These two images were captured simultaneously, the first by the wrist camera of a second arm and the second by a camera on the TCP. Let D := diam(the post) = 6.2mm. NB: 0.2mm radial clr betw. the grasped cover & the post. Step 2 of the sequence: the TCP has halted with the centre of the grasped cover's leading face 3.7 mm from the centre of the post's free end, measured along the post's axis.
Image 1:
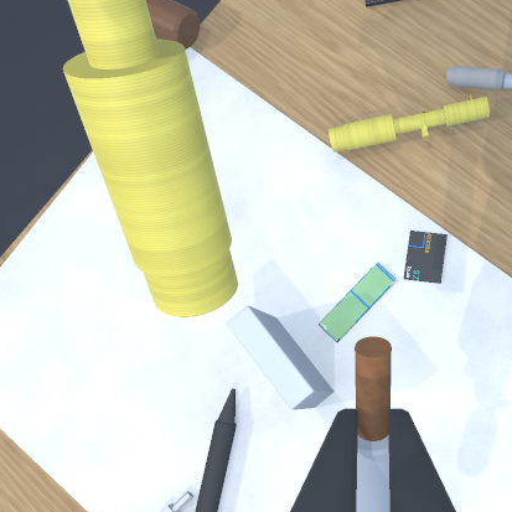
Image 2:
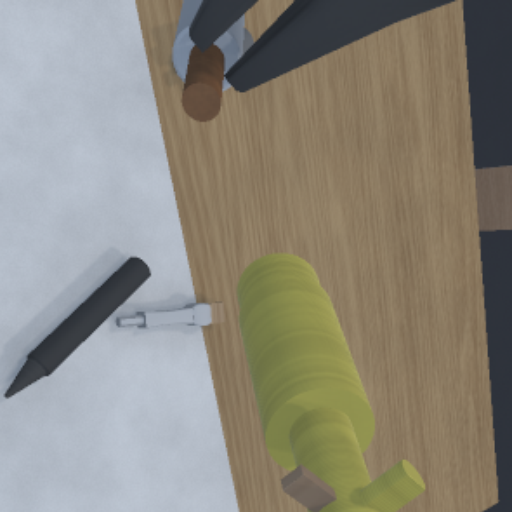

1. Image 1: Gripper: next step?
Swing the grasped cover's rear end 5 degrees right and 7 degrees farther from the camera, pivoting on its leading end. Shift the grasped cover 29.7 mm right and 17.5 mm closer to the camera. Then guide it straight on.
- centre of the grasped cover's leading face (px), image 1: (196, 291)
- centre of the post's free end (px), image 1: (373, 346)
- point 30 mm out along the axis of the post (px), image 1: (373, 176)
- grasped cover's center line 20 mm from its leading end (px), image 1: (166, 194)
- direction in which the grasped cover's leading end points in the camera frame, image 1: [0.07, 0.78, 0.62]
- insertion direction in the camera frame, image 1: [0.00, 0.86, 0.51]
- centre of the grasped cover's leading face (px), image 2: (278, 289)
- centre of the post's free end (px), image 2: (201, 102)
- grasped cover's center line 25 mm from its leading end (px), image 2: (301, 368)
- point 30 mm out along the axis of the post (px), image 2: (189, 190)
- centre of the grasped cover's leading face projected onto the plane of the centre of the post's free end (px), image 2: (278, 278)
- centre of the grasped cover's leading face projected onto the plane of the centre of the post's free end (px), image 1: (199, 308)
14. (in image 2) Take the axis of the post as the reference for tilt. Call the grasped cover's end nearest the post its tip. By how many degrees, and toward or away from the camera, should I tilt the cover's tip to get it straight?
3 degrees, toward the camera.
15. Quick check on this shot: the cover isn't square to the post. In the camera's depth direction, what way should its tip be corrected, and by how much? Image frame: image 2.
Toward the camera, 3°
